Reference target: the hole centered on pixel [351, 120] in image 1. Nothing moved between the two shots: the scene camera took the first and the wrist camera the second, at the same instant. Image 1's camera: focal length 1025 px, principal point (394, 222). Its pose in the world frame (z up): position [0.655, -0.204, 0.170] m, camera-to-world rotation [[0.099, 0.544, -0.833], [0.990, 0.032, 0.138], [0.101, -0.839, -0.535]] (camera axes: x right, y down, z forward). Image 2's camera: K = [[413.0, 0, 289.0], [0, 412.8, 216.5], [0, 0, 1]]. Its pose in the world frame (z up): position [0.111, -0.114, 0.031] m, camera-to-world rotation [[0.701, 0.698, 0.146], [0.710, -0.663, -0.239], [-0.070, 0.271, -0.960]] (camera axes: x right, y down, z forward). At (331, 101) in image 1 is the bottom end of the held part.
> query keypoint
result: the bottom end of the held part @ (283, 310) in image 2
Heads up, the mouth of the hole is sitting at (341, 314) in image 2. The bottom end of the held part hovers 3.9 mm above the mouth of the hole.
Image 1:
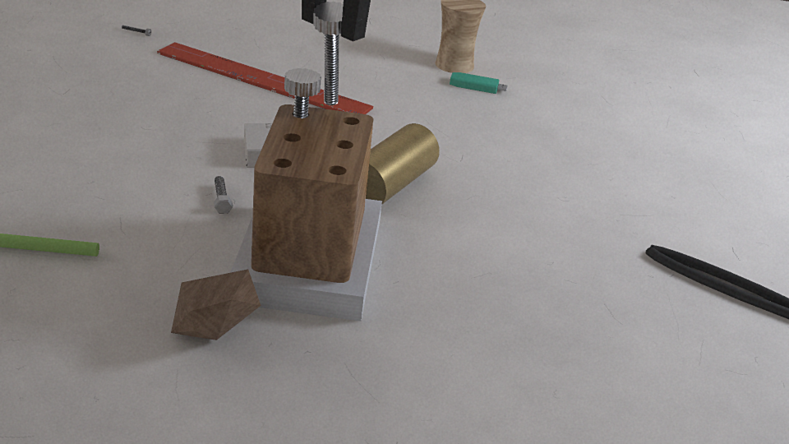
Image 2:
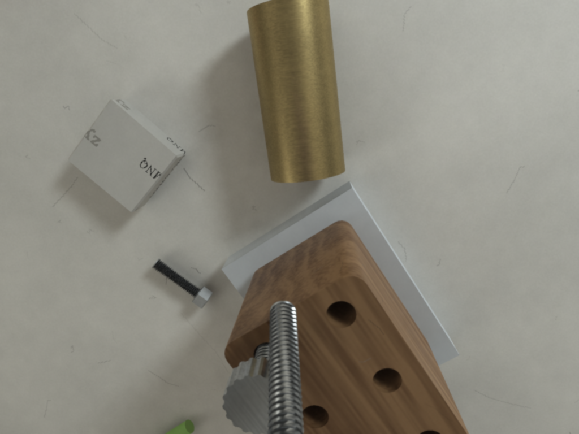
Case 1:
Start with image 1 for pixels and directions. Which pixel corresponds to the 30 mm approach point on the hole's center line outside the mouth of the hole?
(355, 69)

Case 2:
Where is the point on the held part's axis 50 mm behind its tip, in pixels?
(332, 24)

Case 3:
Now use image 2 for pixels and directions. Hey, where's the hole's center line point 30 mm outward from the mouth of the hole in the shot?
(347, 378)

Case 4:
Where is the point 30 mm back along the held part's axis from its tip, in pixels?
(284, 394)

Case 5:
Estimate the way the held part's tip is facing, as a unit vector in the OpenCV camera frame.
[-0.03, -0.45, 0.89]

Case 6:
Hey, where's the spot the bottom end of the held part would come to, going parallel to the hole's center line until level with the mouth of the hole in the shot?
(284, 304)

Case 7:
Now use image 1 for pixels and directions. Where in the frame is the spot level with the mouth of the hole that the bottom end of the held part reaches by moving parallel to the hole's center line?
(330, 107)

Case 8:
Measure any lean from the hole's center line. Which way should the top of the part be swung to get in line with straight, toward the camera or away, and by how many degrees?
Away from the camera, 12.0°

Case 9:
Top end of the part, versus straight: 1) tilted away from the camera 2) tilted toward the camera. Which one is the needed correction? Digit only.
1

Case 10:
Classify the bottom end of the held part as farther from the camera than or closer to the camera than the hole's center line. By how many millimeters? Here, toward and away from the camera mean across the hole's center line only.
Farther, 13 mm

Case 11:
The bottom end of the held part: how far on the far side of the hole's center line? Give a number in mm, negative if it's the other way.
13

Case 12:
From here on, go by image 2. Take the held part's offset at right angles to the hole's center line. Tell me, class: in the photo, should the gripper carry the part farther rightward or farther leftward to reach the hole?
It should carry it farther rightward.
